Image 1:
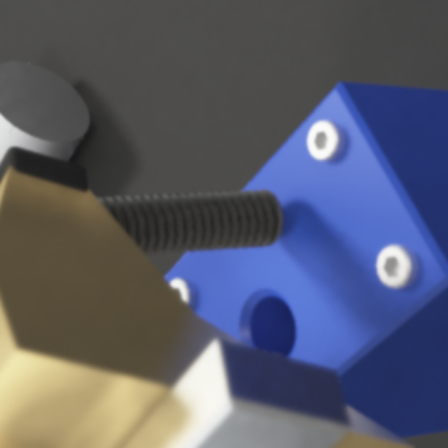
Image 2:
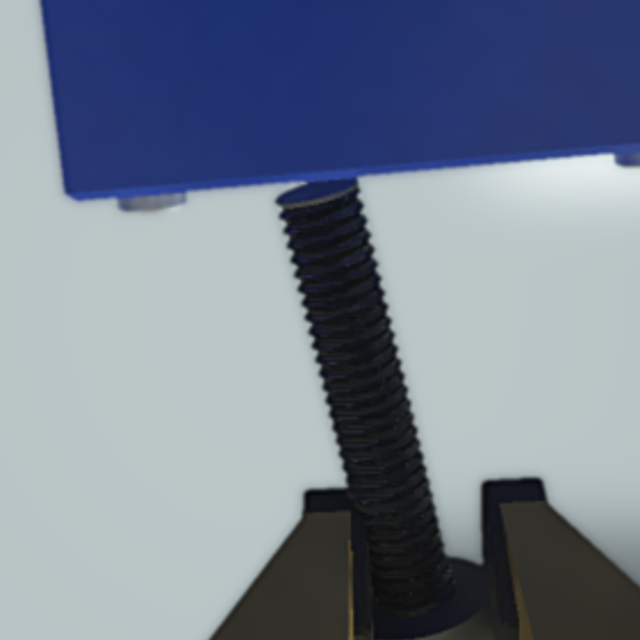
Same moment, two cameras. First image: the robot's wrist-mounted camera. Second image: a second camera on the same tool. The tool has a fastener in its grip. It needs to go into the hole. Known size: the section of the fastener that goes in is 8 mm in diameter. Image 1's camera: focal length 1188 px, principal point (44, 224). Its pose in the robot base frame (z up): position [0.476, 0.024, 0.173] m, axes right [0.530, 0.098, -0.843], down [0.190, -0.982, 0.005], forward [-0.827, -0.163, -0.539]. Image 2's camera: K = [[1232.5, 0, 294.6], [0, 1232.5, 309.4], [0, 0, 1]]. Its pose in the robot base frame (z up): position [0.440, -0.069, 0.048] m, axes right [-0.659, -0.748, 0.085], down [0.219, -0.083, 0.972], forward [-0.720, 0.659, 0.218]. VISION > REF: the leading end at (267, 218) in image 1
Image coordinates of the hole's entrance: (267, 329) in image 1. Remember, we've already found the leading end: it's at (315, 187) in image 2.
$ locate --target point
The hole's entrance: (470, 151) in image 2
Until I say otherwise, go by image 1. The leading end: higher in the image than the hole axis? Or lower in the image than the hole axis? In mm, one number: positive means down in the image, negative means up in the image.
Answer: -15.3
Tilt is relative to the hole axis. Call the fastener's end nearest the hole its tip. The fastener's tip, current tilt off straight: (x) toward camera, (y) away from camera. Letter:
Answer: x
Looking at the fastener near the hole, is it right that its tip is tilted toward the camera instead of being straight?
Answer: Yes
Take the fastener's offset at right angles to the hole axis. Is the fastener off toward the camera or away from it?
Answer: toward
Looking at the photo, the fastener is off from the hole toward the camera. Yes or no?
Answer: Yes
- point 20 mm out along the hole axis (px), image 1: (152, 337)
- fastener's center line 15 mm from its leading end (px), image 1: (170, 223)
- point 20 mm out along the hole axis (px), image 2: (483, 395)
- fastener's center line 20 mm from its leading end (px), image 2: (367, 397)
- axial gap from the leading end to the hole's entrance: 3.1 mm
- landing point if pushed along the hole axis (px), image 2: (312, 152)
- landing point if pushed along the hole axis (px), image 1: (284, 217)
